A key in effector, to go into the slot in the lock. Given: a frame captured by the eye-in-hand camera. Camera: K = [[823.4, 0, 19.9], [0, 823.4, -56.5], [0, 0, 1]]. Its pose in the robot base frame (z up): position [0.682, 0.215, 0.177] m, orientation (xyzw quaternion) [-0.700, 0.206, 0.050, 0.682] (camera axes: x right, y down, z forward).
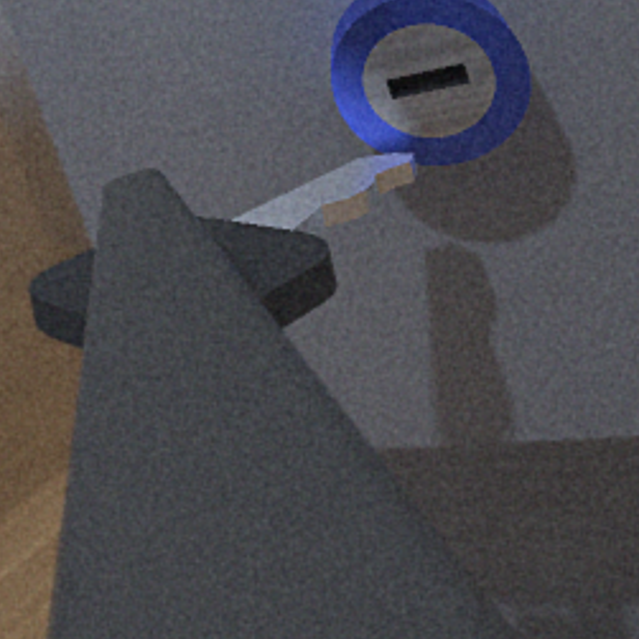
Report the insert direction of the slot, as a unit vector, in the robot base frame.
[0.58, 0.81, 0.00]

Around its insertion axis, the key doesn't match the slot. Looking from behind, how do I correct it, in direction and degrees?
Counter-clockwise by 3°

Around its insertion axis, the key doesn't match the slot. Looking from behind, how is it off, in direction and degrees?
Clockwise by 3°

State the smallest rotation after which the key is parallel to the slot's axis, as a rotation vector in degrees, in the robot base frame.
[10, -7, 31]

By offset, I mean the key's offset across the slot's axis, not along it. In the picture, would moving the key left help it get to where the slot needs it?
No

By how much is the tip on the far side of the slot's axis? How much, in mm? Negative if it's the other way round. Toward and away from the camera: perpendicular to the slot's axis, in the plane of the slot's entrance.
+9.4

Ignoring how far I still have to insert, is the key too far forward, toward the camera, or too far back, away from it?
It's too far back.

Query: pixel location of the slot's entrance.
(427, 81)

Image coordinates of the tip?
(405, 163)

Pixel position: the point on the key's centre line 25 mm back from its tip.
(281, 227)

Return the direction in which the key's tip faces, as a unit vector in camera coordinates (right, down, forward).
[0.81, -0.13, 0.58]

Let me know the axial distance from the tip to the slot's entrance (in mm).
2.2

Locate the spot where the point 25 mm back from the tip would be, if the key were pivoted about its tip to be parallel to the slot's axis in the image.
(425, 275)

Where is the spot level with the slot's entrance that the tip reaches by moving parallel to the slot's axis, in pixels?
(404, 155)
